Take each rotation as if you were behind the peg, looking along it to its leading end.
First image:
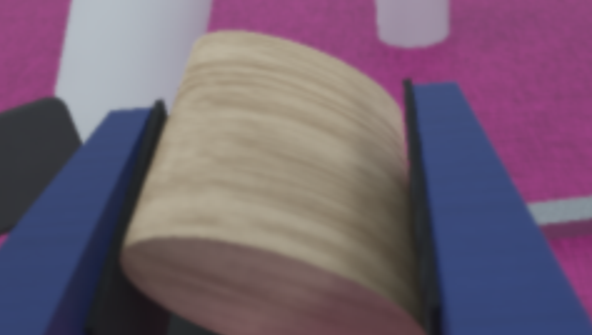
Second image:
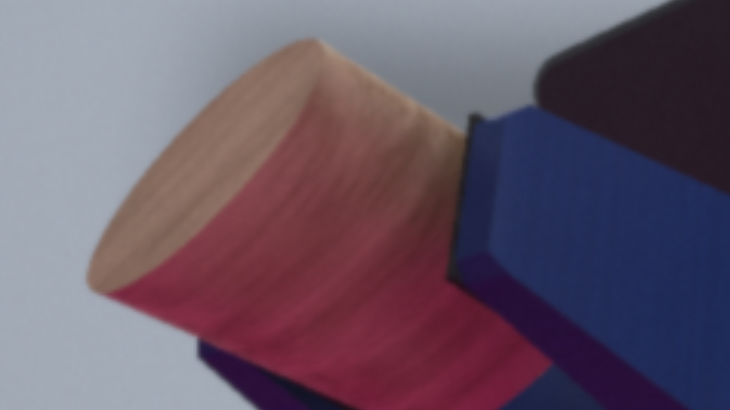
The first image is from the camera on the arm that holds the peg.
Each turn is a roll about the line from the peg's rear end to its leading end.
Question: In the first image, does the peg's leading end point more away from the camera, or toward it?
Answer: Away
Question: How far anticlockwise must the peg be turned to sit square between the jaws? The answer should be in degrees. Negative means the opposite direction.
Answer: 30
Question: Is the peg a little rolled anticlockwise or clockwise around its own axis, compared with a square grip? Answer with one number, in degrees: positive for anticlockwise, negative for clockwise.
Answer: -30
